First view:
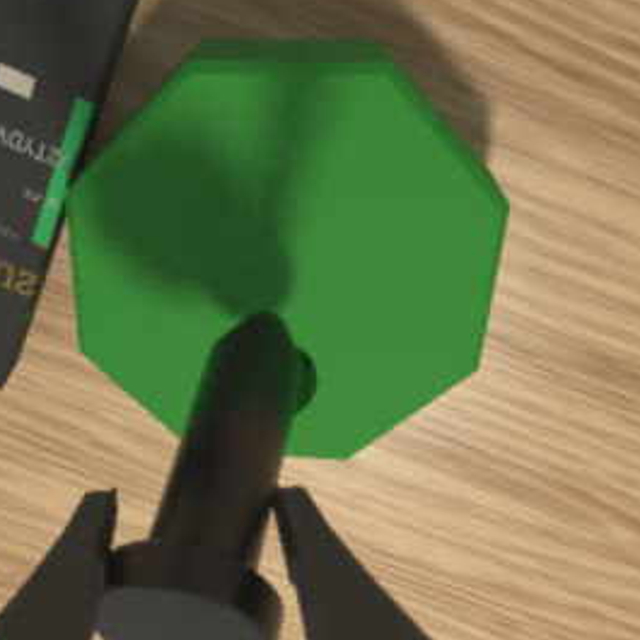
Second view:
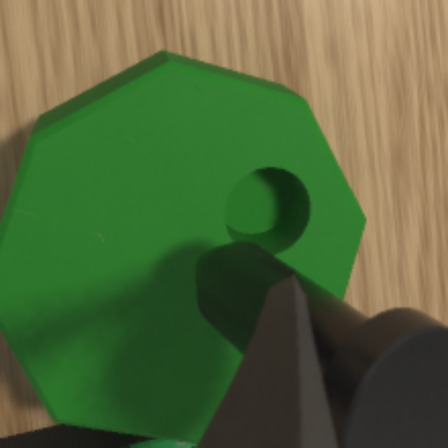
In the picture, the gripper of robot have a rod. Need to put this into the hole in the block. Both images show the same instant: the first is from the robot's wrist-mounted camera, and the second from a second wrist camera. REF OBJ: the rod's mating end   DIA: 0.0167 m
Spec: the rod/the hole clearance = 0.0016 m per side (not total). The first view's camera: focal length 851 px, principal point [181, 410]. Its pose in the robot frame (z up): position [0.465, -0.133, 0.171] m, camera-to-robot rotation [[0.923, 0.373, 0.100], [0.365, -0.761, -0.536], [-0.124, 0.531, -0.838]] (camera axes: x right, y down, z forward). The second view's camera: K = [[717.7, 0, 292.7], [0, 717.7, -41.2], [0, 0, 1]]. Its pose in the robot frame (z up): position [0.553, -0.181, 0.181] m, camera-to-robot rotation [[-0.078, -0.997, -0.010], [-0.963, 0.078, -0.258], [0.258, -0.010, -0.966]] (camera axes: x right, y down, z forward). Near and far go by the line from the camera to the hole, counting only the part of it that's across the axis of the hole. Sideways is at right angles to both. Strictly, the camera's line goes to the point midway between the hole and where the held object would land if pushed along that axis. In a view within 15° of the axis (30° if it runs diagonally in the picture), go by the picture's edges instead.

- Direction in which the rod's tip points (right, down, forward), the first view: [0.25, -0.73, 0.64]
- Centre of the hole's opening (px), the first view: [266, 380]
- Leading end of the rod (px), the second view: [212, 266]
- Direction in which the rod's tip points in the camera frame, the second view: [-0.54, 0.01, 0.84]
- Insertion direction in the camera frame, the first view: [0.12, -0.53, 0.84]
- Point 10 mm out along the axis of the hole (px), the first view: [264, 406]

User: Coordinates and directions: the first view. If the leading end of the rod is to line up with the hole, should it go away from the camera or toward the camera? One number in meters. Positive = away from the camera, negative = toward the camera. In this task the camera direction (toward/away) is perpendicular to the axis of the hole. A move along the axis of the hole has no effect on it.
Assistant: 0.0157

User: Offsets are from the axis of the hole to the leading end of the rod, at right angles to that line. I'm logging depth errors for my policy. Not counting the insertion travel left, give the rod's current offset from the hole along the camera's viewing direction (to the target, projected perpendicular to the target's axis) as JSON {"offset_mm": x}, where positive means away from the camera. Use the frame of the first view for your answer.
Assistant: {"offset_mm": -15.7}
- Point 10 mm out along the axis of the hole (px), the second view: [278, 227]
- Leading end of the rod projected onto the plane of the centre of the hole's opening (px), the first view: [267, 308]
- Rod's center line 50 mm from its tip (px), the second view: [361, 382]
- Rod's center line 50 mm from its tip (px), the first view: [201, 559]
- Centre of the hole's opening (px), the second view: [268, 211]

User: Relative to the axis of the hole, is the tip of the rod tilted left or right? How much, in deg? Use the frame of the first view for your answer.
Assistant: Right, 7°
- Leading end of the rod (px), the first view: [266, 327]
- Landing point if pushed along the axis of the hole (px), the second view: [207, 251]

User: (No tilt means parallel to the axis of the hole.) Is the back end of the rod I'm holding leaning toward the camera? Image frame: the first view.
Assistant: No.

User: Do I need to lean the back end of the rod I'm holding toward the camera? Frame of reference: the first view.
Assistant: Yes.
